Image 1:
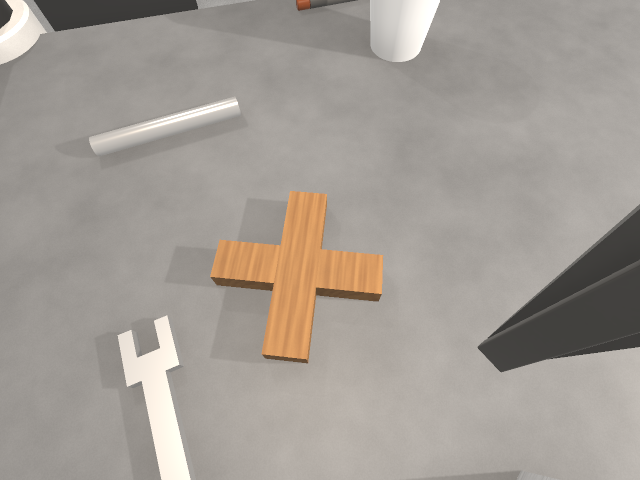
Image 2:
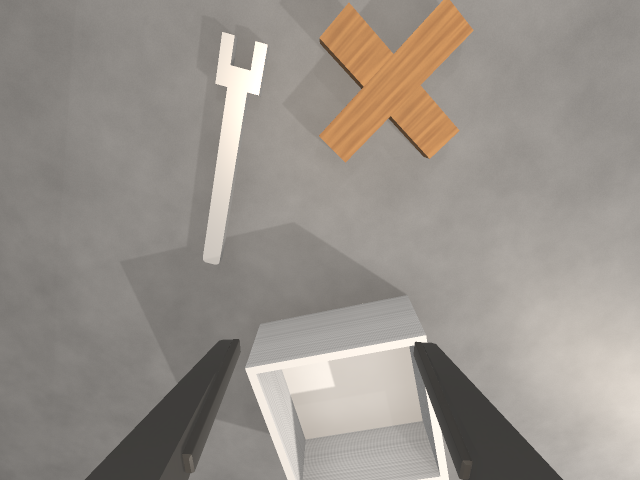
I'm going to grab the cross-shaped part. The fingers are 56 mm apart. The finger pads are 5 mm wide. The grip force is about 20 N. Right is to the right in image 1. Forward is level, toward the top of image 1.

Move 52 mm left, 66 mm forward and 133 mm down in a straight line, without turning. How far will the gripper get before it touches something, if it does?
All the way
